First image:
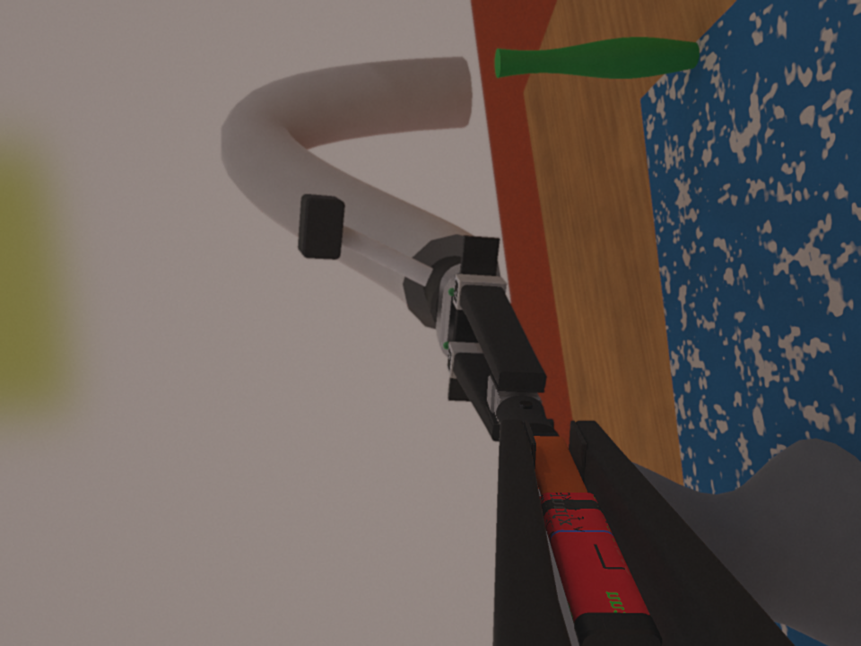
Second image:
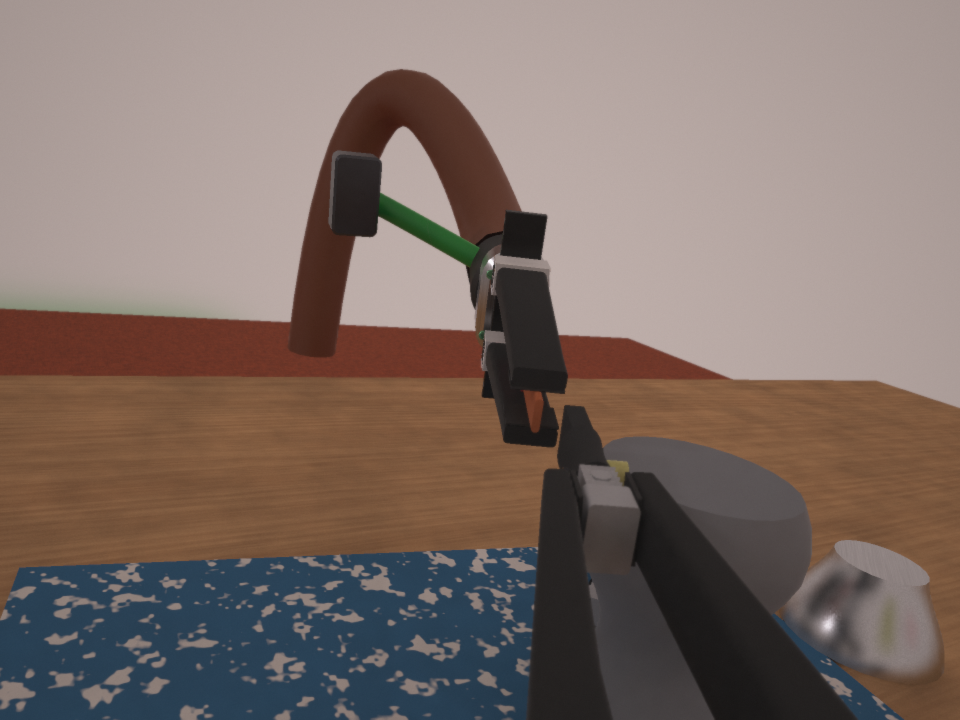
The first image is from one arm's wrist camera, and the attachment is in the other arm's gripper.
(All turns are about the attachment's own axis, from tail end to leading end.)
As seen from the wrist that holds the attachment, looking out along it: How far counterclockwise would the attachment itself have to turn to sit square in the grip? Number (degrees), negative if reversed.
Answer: 3
